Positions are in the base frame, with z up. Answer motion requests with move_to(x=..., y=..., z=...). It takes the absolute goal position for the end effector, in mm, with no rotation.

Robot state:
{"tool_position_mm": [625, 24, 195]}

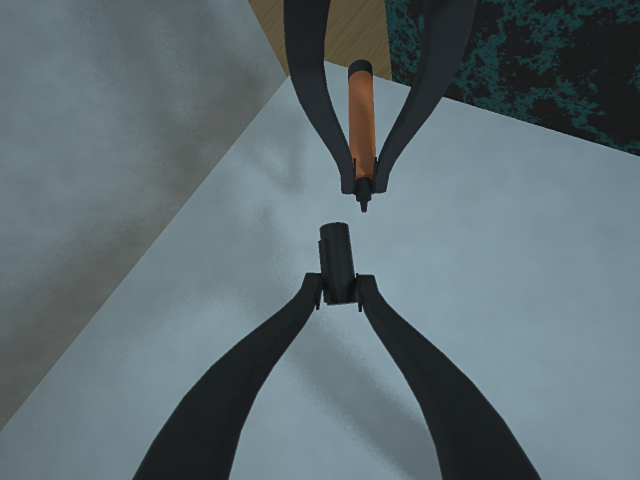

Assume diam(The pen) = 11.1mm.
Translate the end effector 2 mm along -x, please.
move_to(x=623, y=24, z=195)
